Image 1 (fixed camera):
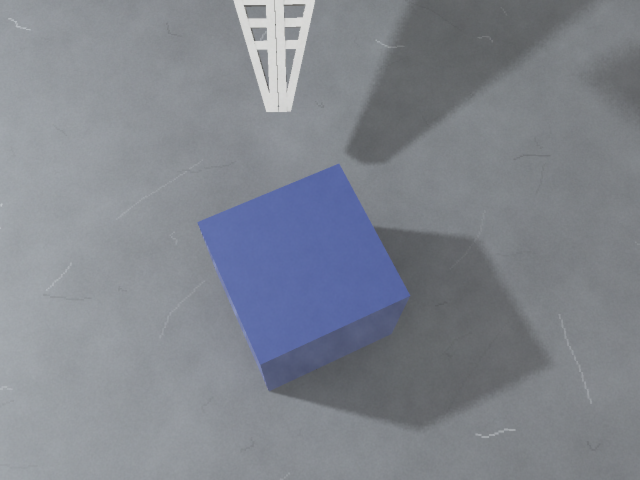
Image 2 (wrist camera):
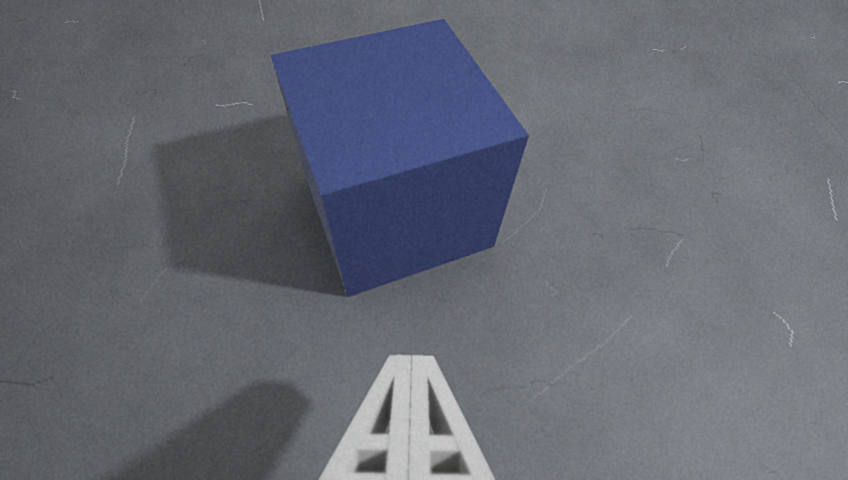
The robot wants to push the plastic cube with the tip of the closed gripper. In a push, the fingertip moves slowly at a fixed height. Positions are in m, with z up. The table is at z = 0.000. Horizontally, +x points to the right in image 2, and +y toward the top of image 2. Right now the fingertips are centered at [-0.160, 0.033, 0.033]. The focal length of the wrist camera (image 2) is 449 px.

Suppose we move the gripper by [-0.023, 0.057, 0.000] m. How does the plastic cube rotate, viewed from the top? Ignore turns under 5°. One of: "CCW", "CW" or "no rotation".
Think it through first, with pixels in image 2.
The push goes from [411, 371] to [332, 164].
In image 2, it goes mostly up.
The center of mass is at [394, 161]. Projected to the push's height, it's at [393, 143].
The push's line passes left of the center of mass.
Pushing up, left of the center of mass, turns it clockwise.
Answer: CW

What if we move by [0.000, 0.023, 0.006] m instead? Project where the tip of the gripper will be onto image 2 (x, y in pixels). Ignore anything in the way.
[412, 261]

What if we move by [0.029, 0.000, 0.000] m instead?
[549, 373]
